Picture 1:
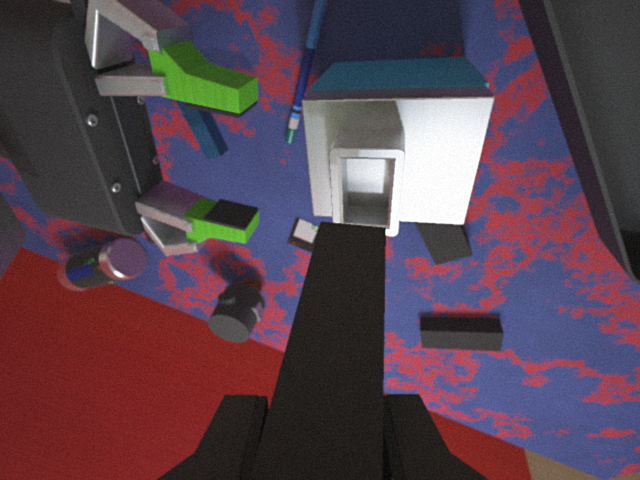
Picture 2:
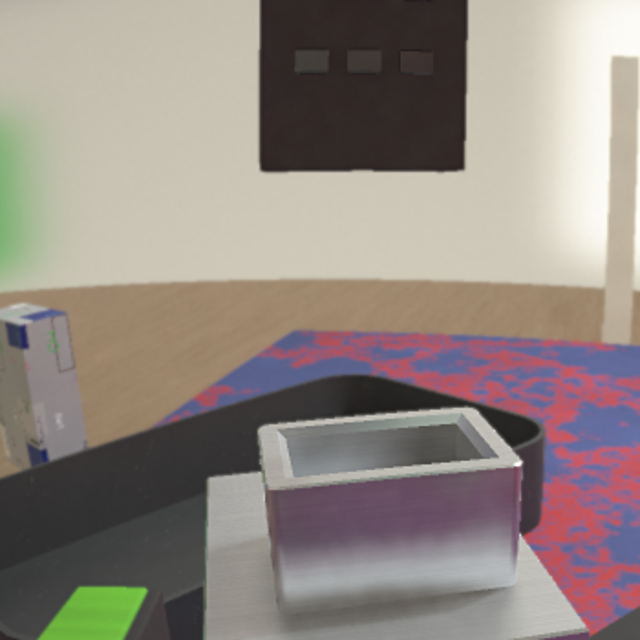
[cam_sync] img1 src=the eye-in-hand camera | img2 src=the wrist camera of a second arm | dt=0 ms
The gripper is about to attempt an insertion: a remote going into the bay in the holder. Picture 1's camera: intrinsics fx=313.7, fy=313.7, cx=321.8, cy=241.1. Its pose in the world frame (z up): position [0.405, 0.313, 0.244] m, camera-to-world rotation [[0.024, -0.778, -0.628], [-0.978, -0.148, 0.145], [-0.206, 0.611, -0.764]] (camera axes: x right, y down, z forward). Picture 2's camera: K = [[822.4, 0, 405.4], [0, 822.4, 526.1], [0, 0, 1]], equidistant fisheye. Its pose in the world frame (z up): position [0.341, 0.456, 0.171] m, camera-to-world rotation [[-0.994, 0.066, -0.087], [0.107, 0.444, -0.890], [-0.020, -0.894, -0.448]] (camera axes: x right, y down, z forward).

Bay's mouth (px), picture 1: x=365, y=195
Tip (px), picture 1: x=350, y=261
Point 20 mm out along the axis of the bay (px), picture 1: x=360, y=220
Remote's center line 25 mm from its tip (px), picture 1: x=341, y=325
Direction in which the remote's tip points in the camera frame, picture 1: [0.16, -0.65, 0.75]
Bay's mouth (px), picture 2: x=381, y=442
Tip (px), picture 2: x=358, y=170
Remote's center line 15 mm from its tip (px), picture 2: x=359, y=81
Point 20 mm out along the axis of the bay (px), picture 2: x=378, y=333
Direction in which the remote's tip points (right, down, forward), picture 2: [-0.01, 0.92, 0.40]
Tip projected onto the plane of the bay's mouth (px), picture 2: x=368, y=443
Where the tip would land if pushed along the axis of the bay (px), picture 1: x=364, y=190
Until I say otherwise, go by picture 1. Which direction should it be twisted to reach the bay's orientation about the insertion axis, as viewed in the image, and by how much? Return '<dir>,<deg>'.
counterclockwise,4
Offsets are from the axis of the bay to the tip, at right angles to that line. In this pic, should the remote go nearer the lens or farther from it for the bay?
Farther
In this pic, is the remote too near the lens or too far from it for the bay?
Too near
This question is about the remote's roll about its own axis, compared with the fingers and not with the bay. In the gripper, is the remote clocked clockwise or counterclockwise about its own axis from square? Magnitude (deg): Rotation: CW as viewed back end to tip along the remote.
0 degrees
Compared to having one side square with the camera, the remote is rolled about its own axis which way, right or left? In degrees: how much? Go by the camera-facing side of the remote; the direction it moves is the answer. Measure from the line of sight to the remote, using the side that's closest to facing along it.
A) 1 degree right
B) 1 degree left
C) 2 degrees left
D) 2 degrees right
C
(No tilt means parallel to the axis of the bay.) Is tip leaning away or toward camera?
toward
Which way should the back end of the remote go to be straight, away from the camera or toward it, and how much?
Toward the camera, 2 degrees.
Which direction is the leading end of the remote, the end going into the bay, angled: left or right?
left
